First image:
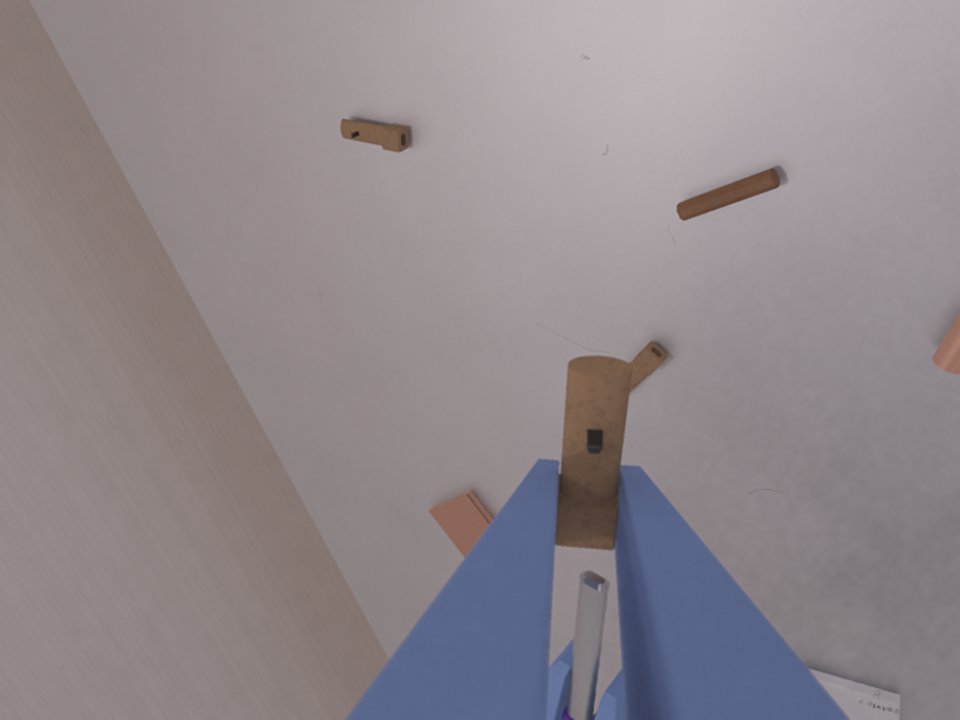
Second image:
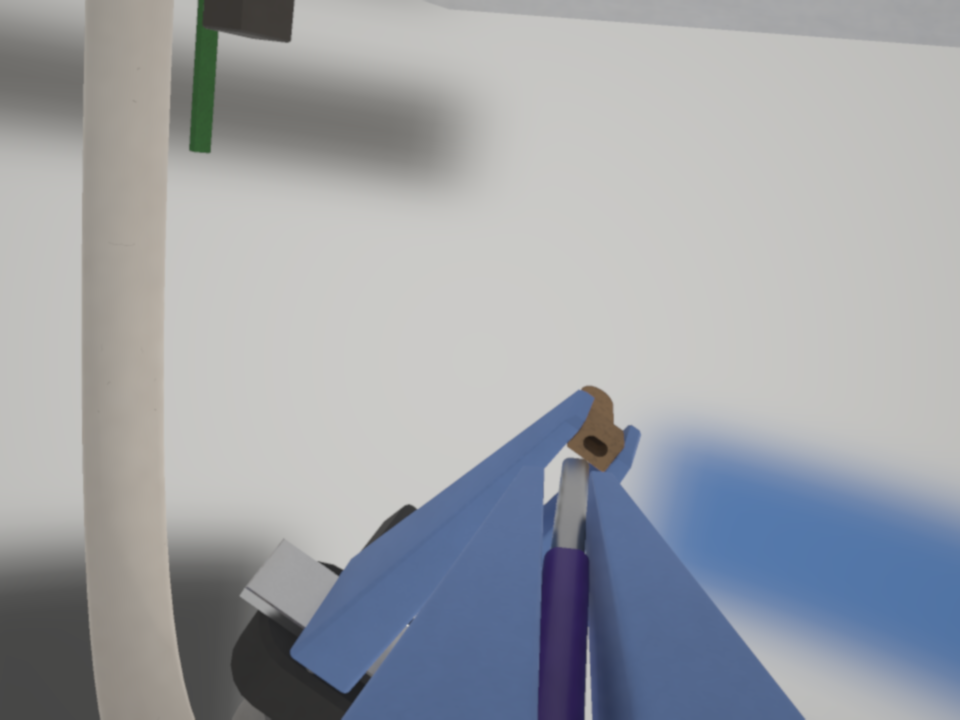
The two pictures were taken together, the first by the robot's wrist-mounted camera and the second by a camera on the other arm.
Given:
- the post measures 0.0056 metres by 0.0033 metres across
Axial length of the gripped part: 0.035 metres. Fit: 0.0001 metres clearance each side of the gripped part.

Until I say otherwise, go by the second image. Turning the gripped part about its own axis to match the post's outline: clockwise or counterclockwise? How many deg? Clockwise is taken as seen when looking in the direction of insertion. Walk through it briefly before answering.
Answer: Across its leading end, its midline runs from [576, 432] to [614, 460]
Matched to the post, that would run from [571, 444] to [619, 448]
So it's rolled about 32° counterclockwise
So: Clockwise, 32°

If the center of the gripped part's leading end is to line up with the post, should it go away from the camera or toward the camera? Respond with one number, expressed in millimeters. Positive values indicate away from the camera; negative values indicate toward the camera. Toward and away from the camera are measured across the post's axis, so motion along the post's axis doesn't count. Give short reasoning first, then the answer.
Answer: The second image: leading end at [595, 446], post at [575, 464]
The first image: leading end at [584, 532], post at [594, 577]
Let g be the gap along the axis, d the offset away from the second image's camera, and s the offset to the right in the second image
s ≈ 3.9 mm
In the second image it looks 4.2 mm out along the axis: 0.36 g - 0.93 d + 0.03 s = 4.2
In the first image it looks 7.2 mm out along the axis: 0.65 g - 0.66 d + 0.36 s = 7.2
Solving: g = 7.3 mm, d = -1.5 mm
So: 1.5

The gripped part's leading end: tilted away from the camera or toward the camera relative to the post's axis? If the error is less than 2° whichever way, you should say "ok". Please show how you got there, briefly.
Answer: Leading end at [595, 446]
30 mm back along its center line: [596, 405]
If it were straight, that would be at [596, 405]
The difference has a component of 0.0 px away from the camera
At about 3.85 px/mm, that's 0.0 / 3.85 = 0.0 mm
Its rear end leans asin(0.0 / 30) = 0° that way
So: ok

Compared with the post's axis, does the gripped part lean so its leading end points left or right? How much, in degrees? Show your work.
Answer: Leading end at [595, 446]
30 mm back along its center line: [596, 405]
If it were straight, that would be at [596, 405]
The difference has a component of 0.0 px right
At about 4.06 px/mm, that's 0.0 / 4.06 = 0.0 mm
Its rear end leans asin(0.0 / 30) = 0° that way
So: 0°
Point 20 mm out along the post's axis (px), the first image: [604, 494]
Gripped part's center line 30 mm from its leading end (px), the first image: [597, 394]
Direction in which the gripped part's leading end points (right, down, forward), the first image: [0.01, 0.82, 0.58]
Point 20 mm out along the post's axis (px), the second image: [578, 432]
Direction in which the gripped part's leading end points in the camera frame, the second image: [-0.14, 0.24, -0.96]
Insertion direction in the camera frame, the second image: [-0.14, 0.24, -0.96]
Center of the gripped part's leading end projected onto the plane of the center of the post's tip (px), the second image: [595, 458]
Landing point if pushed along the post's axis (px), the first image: [581, 560]

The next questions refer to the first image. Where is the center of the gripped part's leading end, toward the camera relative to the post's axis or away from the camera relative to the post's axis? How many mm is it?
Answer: Away, 3.3 mm

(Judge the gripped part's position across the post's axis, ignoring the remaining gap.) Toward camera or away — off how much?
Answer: 3.3 mm away from the camera.
